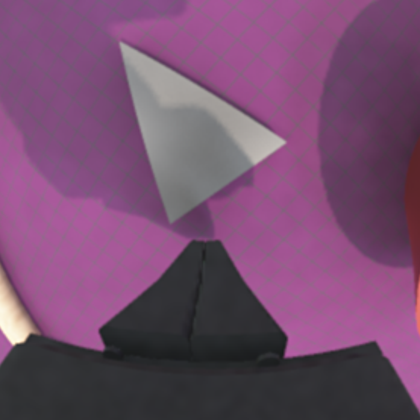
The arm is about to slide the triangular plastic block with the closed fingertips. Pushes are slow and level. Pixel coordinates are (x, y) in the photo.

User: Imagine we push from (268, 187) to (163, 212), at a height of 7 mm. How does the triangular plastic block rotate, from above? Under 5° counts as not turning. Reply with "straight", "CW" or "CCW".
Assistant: CW
